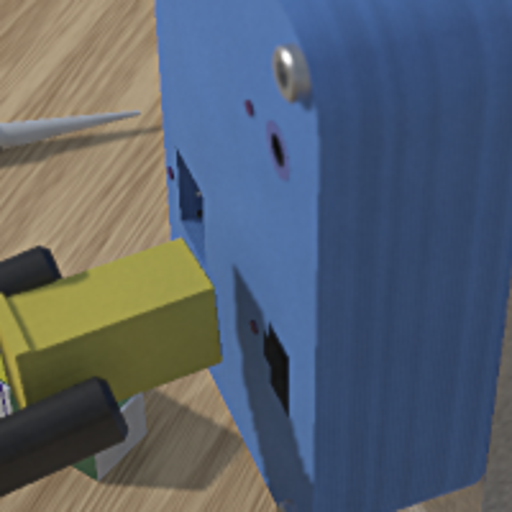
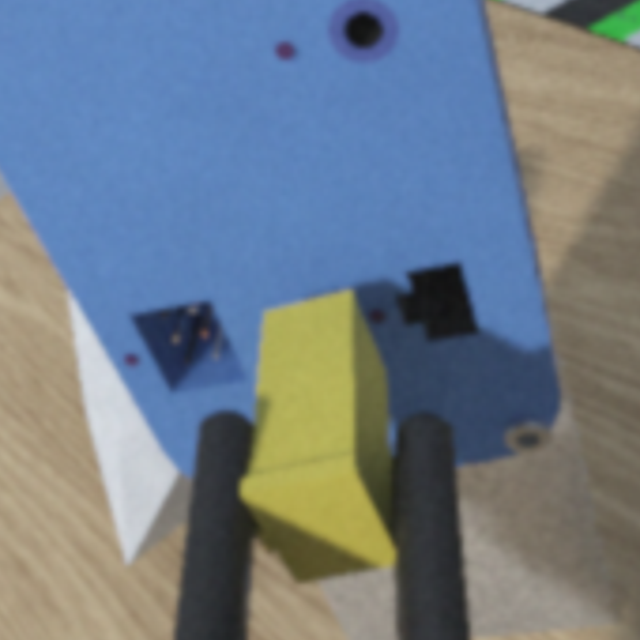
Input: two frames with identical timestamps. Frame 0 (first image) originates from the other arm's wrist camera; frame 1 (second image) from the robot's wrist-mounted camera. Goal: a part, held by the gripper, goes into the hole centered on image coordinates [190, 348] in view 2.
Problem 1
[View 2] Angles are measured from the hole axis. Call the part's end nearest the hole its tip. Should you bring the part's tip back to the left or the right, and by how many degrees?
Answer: The right, 4°
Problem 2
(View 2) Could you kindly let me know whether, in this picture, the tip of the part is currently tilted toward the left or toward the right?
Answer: The tip is tilted toward the left.
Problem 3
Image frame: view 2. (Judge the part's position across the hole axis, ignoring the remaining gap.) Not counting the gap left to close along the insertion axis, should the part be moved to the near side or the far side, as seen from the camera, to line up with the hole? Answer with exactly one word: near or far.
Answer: far
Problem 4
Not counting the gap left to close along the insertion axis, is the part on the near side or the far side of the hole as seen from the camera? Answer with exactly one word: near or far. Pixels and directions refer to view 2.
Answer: near
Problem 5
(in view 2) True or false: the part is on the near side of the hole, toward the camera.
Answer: True
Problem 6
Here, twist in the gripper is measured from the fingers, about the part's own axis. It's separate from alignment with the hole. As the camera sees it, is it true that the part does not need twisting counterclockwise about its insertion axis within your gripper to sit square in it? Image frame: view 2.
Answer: Yes
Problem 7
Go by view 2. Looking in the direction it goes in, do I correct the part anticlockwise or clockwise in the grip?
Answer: clockwise
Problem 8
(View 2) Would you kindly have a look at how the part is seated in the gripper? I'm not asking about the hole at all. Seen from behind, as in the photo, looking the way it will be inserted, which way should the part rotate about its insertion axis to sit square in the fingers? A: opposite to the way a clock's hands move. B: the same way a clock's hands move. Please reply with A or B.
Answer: B
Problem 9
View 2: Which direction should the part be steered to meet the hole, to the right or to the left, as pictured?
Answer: It should be steered to the left.
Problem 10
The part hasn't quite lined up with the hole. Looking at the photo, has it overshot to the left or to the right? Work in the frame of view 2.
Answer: It has overshot to the right.
